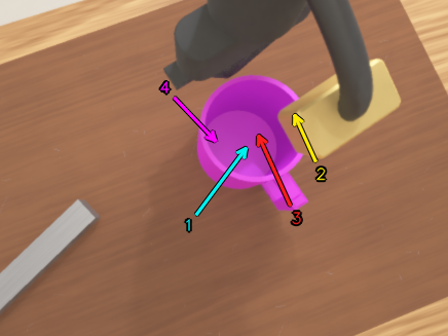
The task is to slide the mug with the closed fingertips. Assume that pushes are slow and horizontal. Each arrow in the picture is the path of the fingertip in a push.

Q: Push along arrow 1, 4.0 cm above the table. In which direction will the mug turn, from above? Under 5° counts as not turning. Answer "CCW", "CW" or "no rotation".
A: no rotation
